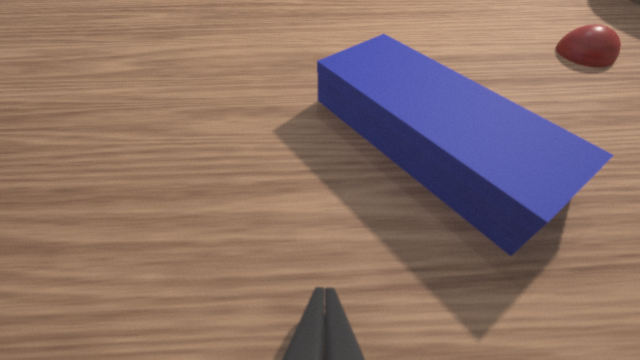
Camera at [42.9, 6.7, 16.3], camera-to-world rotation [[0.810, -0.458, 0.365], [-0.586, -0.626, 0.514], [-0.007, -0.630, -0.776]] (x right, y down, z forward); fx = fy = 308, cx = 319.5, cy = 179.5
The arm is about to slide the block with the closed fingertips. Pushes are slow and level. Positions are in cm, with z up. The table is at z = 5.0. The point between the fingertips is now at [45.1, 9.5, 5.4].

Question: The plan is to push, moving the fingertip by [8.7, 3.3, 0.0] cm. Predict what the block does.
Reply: It slides along with almost no turn.

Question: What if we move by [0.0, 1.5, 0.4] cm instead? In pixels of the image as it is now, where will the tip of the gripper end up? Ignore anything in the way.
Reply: [300, 261]
